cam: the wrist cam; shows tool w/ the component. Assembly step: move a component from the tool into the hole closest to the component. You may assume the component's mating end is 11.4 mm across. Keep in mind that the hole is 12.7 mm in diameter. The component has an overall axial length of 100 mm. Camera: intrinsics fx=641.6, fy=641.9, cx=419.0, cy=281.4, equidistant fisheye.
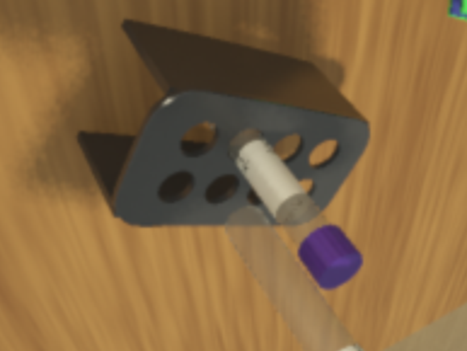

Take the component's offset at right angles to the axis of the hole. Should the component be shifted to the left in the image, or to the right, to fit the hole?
It should be shifted to the right.

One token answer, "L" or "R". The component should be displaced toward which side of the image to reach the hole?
R

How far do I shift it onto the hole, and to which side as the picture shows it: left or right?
2.6 mm to the right

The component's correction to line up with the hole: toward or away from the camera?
Toward

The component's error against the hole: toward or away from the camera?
Away
